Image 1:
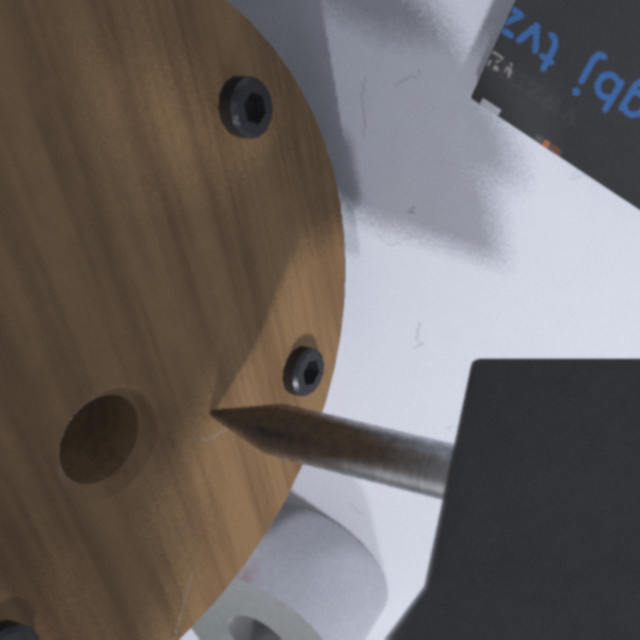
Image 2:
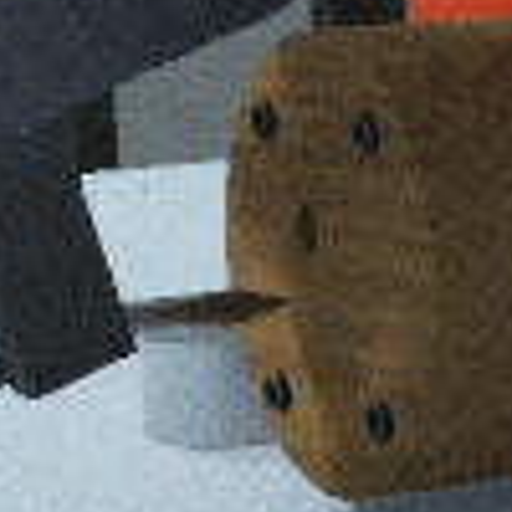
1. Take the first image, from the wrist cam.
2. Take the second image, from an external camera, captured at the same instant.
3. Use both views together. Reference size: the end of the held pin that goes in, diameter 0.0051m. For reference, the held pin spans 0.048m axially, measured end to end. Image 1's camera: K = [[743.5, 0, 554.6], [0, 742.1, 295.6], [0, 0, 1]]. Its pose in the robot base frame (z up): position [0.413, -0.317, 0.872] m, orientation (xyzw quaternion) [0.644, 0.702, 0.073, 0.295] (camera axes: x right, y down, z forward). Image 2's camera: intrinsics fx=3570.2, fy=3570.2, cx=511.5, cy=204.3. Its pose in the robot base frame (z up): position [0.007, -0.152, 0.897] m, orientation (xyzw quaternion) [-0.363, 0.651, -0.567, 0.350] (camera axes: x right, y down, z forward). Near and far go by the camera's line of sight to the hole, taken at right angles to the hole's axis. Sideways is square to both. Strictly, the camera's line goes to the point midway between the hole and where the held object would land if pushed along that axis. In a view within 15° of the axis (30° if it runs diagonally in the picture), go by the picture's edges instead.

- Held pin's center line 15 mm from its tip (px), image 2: (192, 312)
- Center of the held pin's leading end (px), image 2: (289, 301)
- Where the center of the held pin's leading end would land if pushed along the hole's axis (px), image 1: (210, 412)
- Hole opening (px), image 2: (302, 230)
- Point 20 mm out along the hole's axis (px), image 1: (310, 496)
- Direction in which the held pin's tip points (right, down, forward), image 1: [-0.95, -0.16, 0.28]
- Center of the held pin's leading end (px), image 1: (212, 413)
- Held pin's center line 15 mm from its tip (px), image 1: (340, 445)
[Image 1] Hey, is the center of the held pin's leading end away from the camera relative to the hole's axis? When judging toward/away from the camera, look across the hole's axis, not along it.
Yes
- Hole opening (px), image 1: (111, 442)
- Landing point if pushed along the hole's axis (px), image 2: (290, 301)
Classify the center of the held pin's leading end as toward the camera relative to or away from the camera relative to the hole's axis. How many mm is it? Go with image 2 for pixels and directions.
6.5 mm away
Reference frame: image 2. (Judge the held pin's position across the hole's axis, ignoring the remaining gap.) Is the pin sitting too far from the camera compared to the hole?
Yes
